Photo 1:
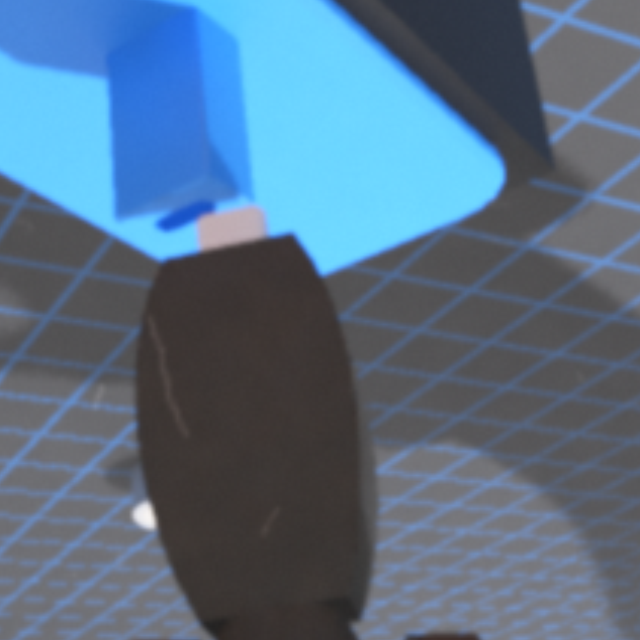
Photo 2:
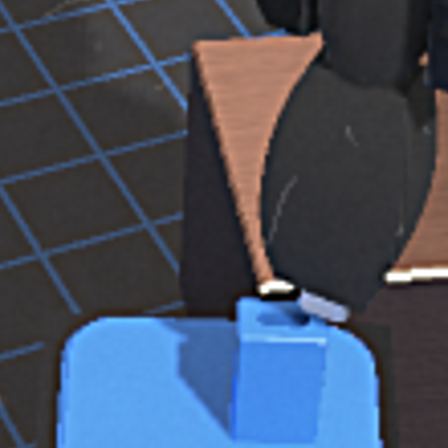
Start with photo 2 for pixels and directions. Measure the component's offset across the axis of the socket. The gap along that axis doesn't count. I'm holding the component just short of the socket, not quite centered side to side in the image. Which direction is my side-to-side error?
Rightward.
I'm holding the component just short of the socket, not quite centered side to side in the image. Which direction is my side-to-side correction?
Leftward.
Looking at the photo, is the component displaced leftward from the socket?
No
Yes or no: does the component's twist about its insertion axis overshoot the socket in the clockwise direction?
Yes
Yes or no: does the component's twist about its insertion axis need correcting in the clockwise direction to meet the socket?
No
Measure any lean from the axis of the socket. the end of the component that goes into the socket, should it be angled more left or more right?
right
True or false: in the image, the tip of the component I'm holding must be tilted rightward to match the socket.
True
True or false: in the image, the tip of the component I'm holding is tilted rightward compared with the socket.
False
